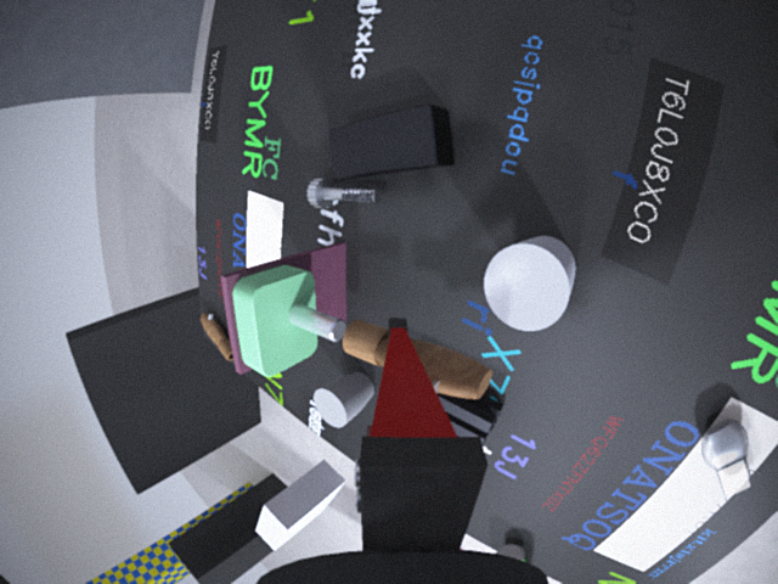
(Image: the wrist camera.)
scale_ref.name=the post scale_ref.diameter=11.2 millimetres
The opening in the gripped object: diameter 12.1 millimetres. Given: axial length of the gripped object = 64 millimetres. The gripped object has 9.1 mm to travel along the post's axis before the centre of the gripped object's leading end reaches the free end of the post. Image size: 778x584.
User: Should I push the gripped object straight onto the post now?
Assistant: Yes. It's lined up and straight, so guide it straight on.
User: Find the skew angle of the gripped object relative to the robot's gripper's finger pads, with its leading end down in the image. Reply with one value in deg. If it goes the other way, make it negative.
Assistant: 0
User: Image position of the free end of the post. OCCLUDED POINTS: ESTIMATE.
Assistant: x=339, y=330
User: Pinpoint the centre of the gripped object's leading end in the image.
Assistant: x=354, y=336
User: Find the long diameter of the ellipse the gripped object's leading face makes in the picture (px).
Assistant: 35 px
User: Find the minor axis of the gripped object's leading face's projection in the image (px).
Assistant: 20 px
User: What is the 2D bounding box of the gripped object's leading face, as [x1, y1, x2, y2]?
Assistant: [342, 319, 364, 353]
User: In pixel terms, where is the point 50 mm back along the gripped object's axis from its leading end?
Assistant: x=452, y=373
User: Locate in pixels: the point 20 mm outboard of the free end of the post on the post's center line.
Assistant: x=373, y=343
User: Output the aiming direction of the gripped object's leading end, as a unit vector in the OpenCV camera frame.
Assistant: [-0.81, -0.23, 0.53]
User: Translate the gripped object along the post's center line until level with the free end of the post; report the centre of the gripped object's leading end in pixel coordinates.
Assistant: x=339, y=330
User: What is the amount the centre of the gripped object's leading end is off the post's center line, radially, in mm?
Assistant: 0.0 mm
